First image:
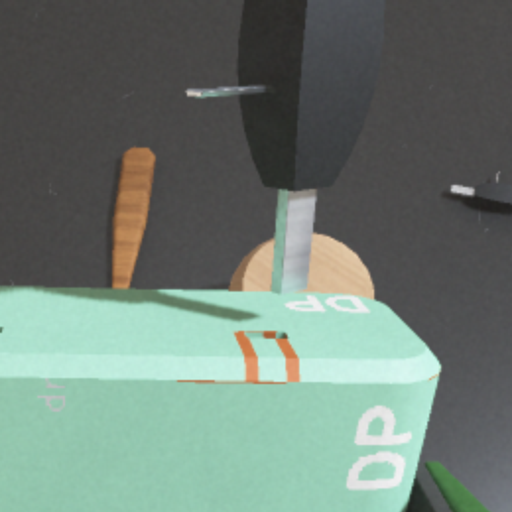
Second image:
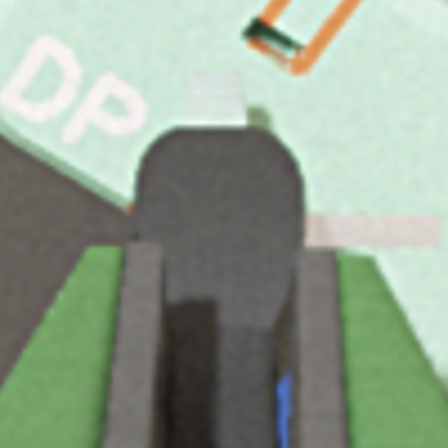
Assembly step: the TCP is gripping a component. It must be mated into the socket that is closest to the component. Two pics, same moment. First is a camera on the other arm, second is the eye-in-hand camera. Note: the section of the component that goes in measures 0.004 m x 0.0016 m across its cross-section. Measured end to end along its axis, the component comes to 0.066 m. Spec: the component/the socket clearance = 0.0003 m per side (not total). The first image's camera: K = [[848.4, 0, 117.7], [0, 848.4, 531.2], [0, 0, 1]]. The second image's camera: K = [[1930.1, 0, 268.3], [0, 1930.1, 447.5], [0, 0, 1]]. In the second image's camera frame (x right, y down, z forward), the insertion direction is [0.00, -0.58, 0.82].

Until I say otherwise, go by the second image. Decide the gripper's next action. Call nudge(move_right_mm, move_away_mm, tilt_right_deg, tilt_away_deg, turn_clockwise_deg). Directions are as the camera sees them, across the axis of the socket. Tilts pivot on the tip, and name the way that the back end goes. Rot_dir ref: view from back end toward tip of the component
nudge(3.9, -1.3, -2, -2, 33)
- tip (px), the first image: (289,290)
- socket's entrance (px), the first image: (266,334)
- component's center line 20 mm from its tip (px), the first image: (307,78)
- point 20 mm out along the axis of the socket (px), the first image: (292,126)
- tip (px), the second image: (215,81)
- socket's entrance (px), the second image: (272,42)
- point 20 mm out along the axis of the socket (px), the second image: (273,173)
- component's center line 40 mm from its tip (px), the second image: (221,429)
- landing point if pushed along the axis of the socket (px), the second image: (216,58)
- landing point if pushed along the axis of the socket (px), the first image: (284,325)
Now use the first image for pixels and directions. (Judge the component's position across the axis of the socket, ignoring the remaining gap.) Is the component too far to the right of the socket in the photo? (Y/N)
Y
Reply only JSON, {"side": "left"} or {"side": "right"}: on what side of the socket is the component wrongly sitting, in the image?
{"side": "right"}
